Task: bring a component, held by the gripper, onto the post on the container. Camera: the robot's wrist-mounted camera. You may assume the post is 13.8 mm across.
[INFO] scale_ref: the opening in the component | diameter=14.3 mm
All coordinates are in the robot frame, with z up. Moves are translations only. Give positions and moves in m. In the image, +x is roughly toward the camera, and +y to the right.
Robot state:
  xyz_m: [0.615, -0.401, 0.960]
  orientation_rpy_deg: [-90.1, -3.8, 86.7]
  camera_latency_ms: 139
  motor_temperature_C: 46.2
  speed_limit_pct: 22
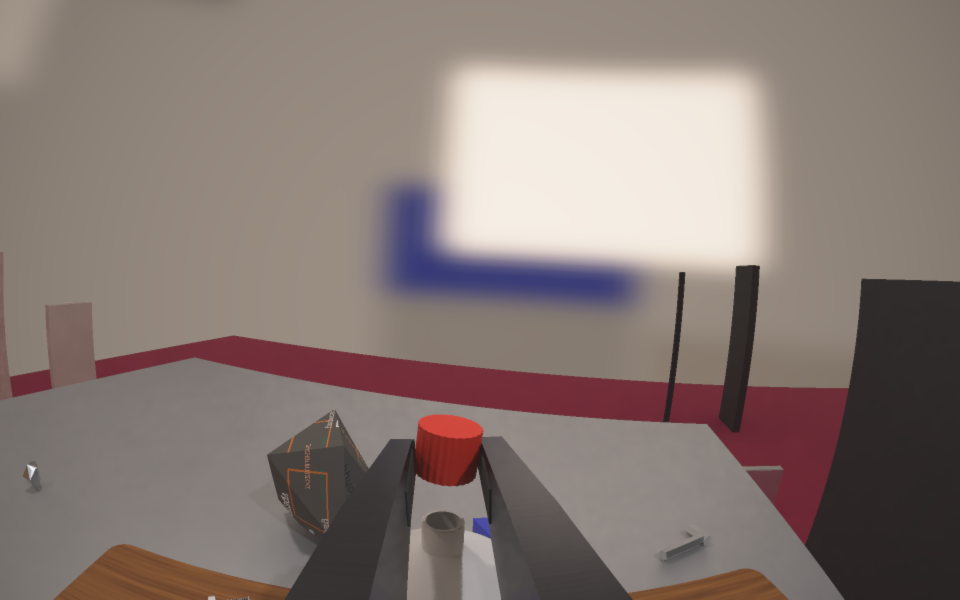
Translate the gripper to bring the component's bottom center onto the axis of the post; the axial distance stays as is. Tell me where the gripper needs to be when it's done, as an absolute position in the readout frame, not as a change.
[0.615, -0.401, 0.960]

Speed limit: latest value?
22%
